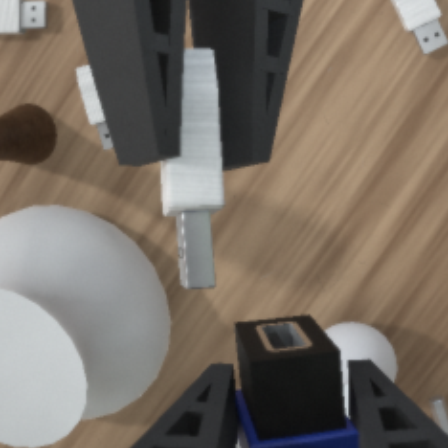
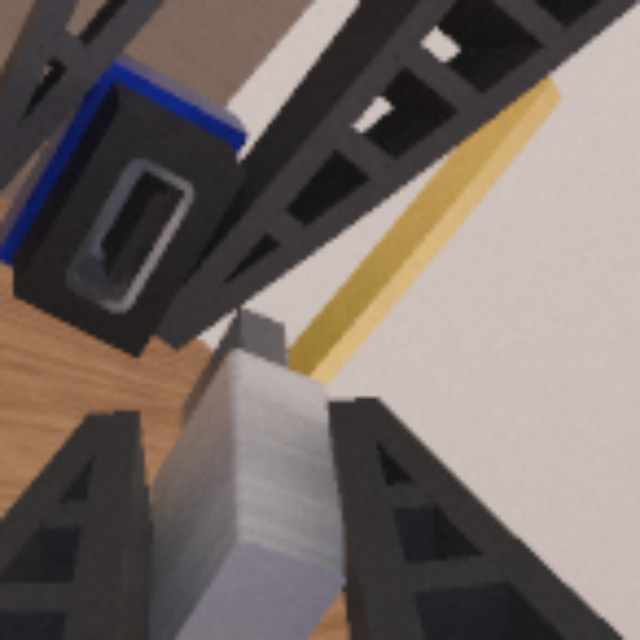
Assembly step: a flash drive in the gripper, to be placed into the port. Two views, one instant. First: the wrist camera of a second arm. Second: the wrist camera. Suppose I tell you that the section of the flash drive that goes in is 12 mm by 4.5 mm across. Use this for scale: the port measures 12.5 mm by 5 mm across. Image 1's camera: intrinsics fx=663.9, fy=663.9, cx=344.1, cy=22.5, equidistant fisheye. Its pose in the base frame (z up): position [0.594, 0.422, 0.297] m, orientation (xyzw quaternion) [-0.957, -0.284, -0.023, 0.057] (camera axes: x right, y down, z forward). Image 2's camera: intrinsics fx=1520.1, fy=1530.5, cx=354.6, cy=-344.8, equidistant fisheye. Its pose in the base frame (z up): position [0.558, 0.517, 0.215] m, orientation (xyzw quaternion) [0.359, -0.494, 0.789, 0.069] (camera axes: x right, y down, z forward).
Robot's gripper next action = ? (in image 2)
Tilt the flash drive's rear end 7.9° right and 6.9° closer to the camera, pivoting on its tip. Roll it 3.8° clockwise, as seen from its rear end. Shift the flash drive 5.8 mm left and 11.7 mm closer to the camera. Then push it straight in.
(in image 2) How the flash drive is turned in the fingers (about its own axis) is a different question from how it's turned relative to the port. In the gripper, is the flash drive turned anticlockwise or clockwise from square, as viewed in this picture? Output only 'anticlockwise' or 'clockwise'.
clockwise
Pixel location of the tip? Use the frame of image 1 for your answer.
x=197, y=286
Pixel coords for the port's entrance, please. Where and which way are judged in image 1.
x=282, y=335
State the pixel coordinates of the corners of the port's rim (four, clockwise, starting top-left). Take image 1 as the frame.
x=261, y=326, x=290, y=323, x=306, y=345, x=273, y=349
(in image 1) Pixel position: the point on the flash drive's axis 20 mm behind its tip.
x=189, y=163
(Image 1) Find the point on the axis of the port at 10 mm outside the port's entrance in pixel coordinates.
x=277, y=275
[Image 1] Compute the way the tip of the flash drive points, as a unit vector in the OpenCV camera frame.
[0.10, 0.94, -0.32]
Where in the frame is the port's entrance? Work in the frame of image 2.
x=129, y=236
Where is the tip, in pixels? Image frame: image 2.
x=232, y=366
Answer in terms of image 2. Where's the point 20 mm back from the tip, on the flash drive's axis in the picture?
x=238, y=493
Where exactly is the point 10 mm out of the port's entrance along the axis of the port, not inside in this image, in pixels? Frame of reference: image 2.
x=135, y=269
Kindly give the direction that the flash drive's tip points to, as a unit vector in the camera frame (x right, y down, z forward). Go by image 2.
[-0.09, -0.06, 0.99]
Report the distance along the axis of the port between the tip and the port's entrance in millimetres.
8.2 mm
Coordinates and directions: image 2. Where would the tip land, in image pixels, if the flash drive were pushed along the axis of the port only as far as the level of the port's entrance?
x=221, y=335
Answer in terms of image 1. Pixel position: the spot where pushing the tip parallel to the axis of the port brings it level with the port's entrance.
x=202, y=335
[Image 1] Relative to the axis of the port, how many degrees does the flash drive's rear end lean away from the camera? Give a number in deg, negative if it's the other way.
+10.4
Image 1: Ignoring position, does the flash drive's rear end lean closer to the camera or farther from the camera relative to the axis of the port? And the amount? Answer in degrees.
10.4° farther
